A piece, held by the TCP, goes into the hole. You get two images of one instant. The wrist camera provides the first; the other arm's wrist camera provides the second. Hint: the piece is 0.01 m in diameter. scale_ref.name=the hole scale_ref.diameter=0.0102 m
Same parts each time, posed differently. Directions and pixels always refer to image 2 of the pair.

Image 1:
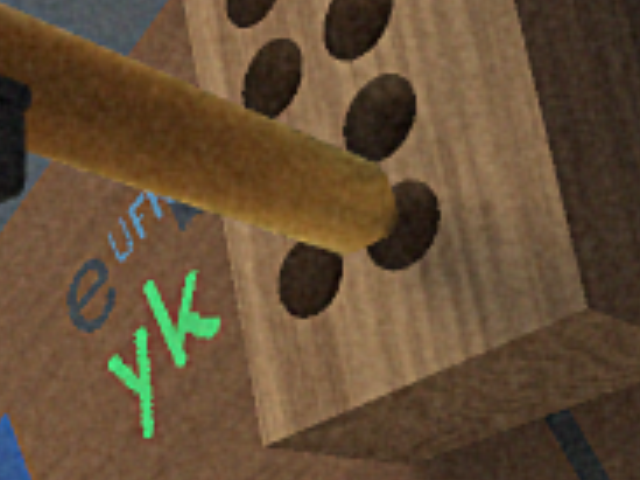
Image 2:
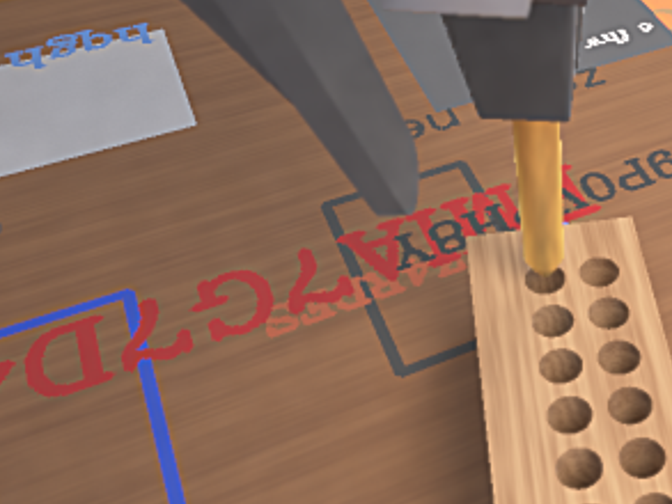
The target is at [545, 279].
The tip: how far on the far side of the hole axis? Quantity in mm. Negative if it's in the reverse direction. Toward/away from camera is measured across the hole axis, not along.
0.0

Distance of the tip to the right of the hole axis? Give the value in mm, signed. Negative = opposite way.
+0.1

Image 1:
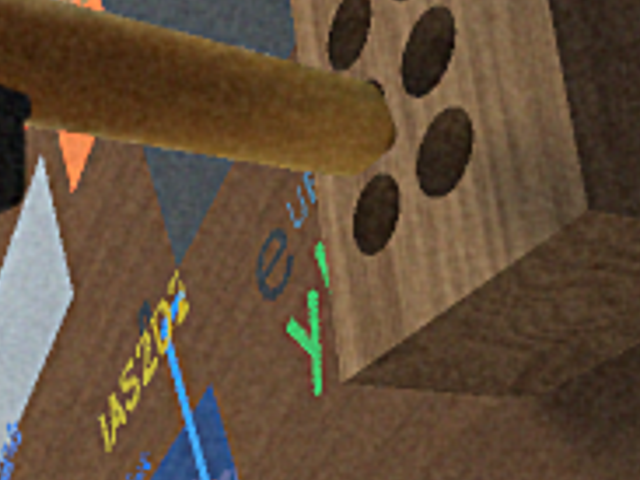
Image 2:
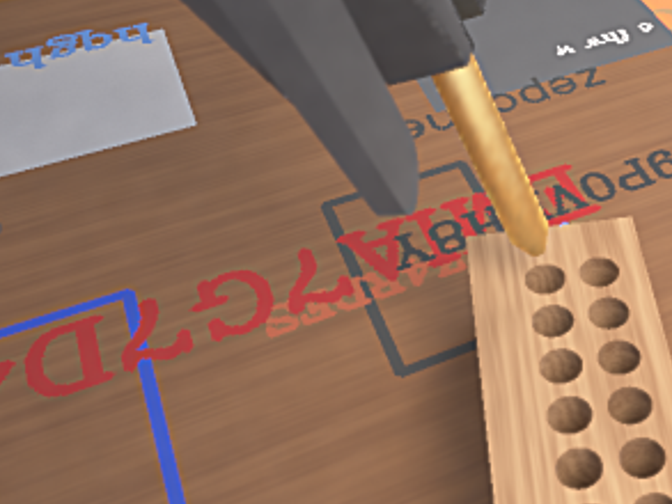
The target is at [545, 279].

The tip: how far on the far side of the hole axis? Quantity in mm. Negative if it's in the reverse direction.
+0.3

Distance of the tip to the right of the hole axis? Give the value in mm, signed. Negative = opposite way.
-1.3

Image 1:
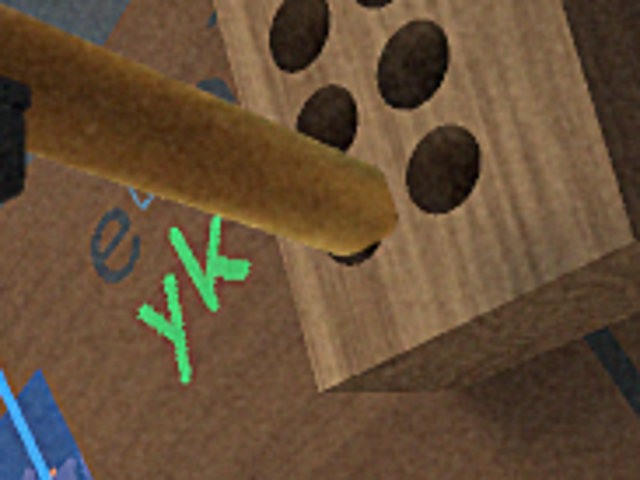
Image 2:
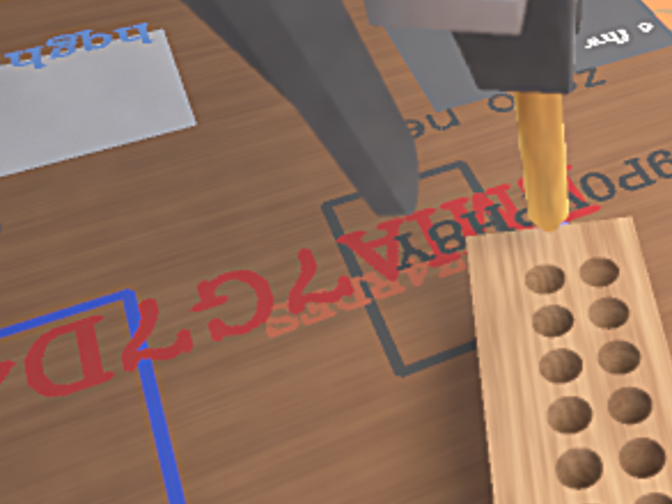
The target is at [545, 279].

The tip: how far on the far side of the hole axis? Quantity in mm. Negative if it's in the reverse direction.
+6.8

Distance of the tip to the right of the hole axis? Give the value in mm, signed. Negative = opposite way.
+1.9
